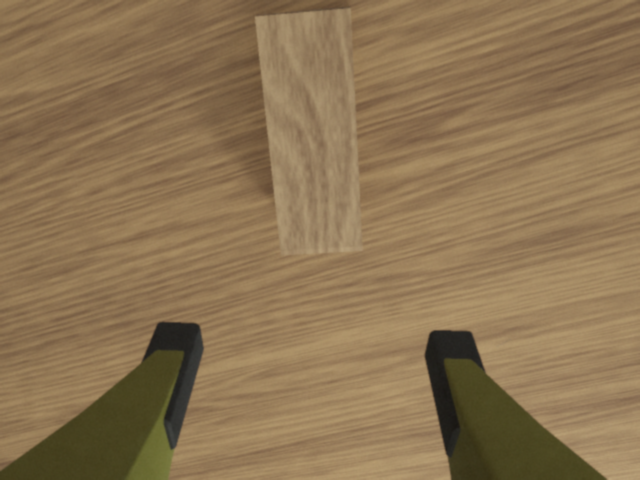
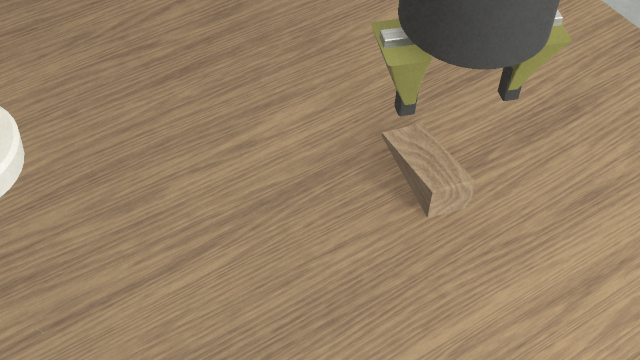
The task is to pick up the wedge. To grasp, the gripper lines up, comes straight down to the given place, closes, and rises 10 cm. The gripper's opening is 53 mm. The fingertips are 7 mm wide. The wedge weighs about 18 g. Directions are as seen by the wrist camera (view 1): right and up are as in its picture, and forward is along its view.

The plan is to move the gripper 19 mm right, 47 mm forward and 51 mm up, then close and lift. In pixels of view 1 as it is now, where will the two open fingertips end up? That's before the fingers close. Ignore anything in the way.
[295, 157] and [452, 162]

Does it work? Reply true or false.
false

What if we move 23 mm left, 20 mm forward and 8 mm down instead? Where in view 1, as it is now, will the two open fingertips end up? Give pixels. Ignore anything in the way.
[138, 351] and [328, 356]

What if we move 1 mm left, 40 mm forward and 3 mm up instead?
[229, 300] and [393, 305]

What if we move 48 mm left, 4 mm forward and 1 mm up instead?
[11, 331] and [227, 337]

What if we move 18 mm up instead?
[202, 259] and [426, 265]

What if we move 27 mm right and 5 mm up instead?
[316, 313] and [539, 320]

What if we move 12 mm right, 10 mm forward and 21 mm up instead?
[260, 248] and [465, 254]

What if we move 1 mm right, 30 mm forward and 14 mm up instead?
[230, 269] and [406, 274]
